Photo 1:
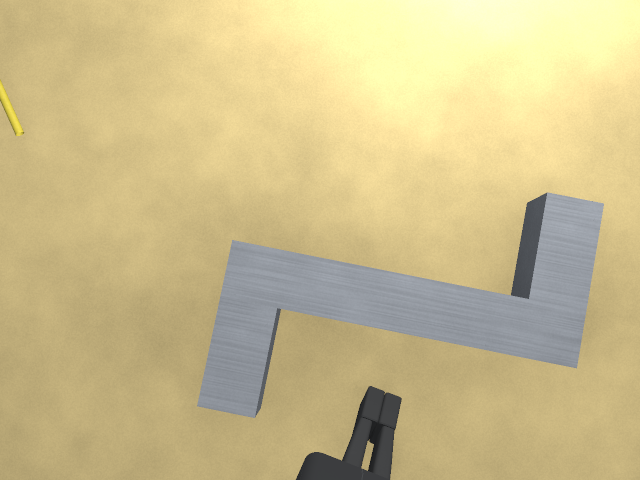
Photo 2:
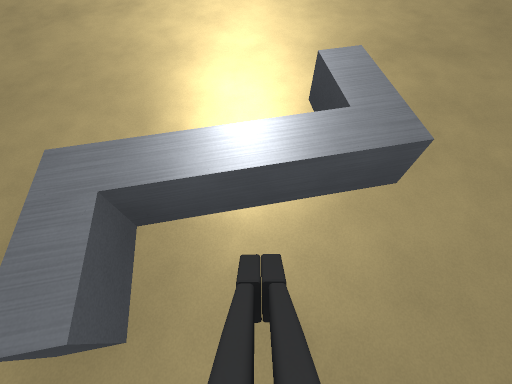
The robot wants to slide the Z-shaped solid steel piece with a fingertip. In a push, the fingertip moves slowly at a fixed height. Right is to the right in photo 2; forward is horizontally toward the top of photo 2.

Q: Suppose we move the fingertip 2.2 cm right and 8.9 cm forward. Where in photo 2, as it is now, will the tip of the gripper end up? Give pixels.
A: [296, 119]

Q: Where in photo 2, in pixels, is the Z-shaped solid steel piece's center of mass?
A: [240, 168]

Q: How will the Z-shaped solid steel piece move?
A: It slides, and turns counterclockwise by about 20° (seen from above).

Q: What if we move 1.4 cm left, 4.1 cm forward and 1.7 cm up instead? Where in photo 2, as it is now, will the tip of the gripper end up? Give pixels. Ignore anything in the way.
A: [228, 166]
